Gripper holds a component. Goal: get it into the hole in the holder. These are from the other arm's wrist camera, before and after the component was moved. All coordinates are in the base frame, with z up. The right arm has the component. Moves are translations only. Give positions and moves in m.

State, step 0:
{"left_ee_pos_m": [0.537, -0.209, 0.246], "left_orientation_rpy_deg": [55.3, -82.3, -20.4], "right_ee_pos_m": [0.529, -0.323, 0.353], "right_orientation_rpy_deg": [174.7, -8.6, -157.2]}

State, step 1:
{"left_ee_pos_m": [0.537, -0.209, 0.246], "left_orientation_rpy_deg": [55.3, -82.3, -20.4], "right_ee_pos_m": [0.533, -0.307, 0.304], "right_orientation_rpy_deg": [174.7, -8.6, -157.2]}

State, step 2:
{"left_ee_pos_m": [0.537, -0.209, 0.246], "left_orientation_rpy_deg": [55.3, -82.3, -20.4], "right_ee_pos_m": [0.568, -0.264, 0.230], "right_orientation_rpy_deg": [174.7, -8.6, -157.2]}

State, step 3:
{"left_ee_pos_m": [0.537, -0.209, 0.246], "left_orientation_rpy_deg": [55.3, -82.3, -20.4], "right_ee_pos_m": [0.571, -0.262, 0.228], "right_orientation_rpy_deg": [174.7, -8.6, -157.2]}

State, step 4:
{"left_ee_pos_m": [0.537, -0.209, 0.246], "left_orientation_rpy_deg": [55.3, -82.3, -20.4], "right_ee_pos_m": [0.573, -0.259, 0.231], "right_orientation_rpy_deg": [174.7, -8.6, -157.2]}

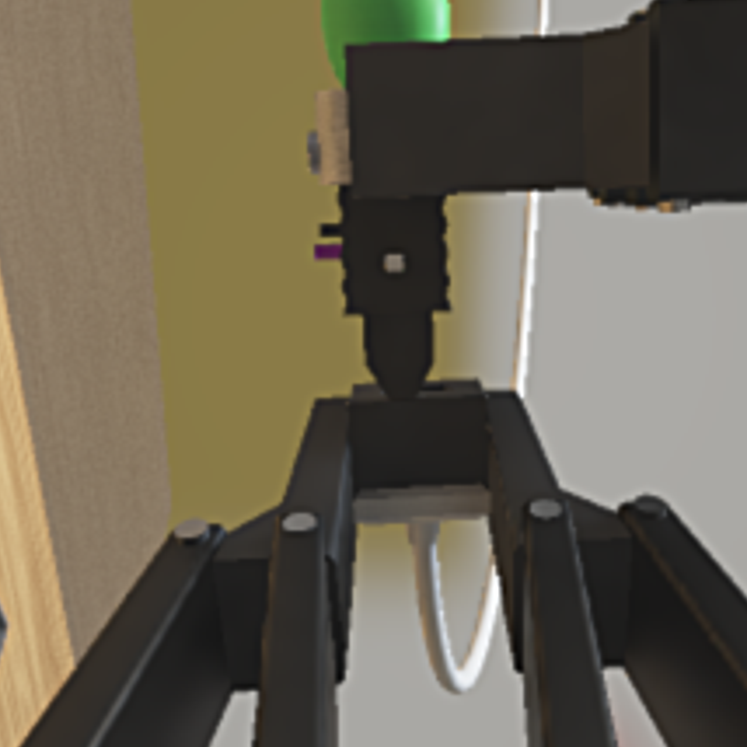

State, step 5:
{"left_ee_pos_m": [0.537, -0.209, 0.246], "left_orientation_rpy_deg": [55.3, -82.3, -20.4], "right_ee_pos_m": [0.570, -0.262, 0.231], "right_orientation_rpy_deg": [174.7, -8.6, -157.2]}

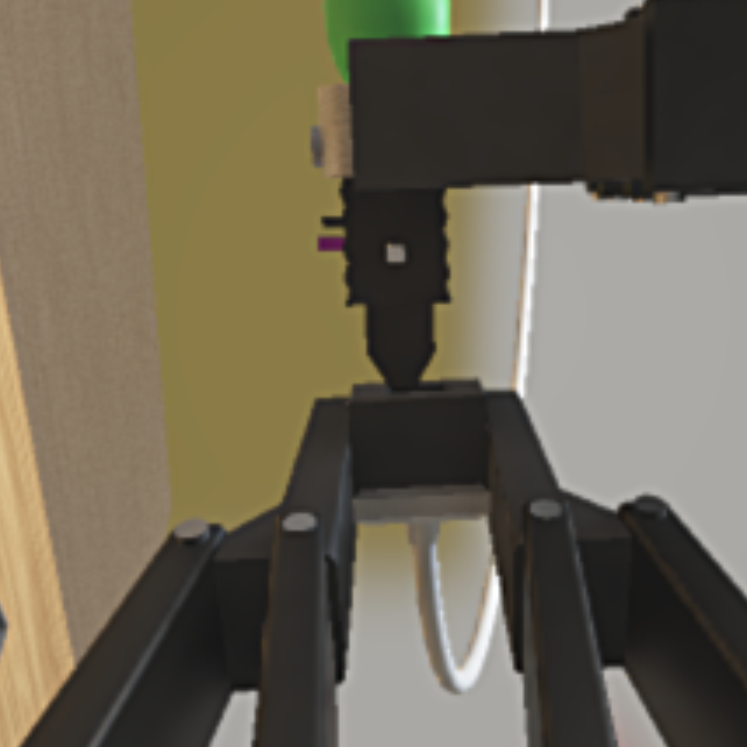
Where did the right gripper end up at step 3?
[0.571, -0.262, 0.228]

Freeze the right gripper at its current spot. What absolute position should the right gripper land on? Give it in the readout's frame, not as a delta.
[0.570, -0.262, 0.231]
